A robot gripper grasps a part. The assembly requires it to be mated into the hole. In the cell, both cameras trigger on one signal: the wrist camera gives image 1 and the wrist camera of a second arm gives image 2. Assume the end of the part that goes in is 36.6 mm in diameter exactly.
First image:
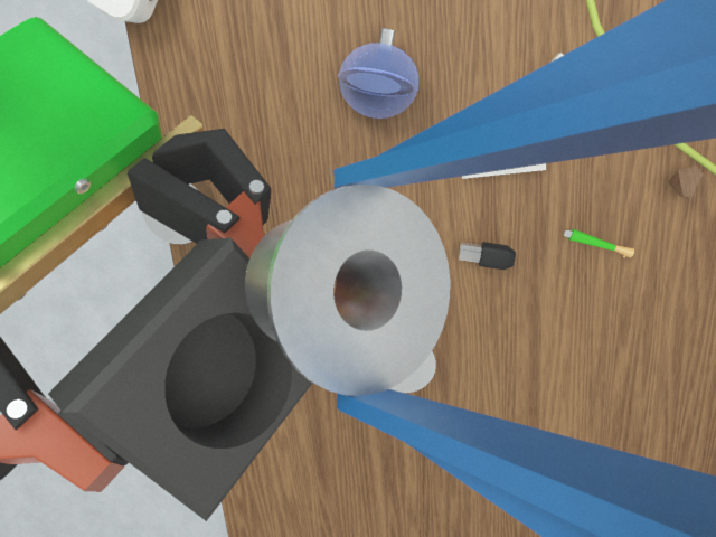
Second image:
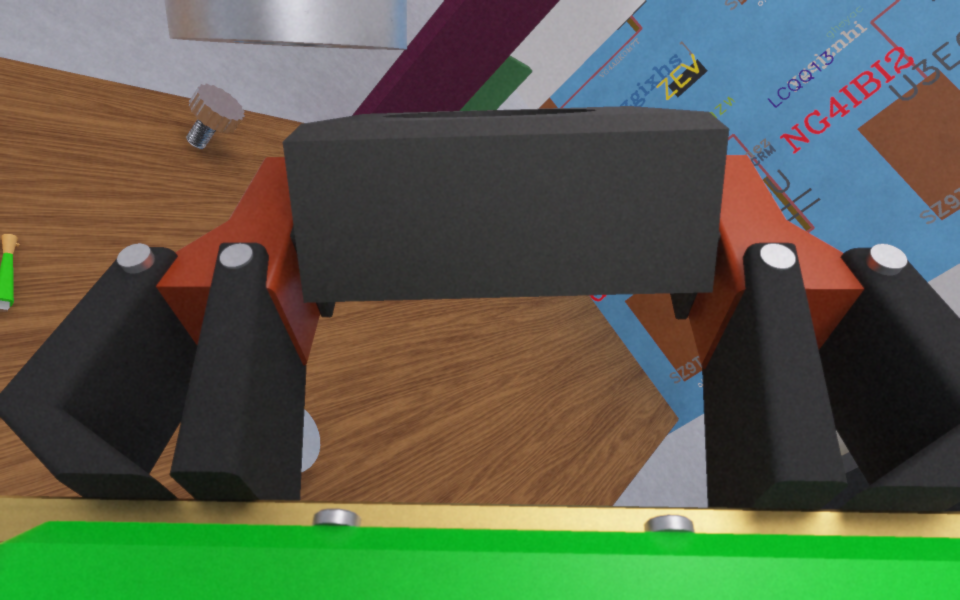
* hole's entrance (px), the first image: [232, 380]
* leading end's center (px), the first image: [306, 283]
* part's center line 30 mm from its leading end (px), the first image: [362, 289]
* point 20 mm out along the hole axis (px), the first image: [264, 393]
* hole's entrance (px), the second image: [488, 112]
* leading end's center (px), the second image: [294, 44]
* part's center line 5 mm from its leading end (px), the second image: [292, 10]
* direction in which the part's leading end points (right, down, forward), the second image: [-0.04, 0.93, 0.37]
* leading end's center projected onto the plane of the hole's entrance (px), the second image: [303, 119]
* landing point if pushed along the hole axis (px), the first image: [286, 281]

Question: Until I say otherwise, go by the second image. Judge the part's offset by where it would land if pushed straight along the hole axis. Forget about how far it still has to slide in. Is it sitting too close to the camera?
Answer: Yes

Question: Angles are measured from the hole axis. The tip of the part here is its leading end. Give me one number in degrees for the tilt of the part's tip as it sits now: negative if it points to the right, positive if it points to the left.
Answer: +3.5°

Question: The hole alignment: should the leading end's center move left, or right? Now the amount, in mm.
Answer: right, 32 mm

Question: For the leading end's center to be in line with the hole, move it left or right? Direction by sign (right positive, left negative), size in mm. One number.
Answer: 32

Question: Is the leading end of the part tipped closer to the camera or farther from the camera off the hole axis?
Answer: farther

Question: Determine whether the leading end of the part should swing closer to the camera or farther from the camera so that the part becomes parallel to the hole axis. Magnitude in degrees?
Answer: closer, 3.0 degrees

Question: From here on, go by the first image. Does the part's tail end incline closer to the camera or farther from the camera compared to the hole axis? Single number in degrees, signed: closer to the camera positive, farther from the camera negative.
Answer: 4.1

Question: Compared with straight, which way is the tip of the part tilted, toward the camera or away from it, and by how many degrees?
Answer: Away from the camera, 4.1°
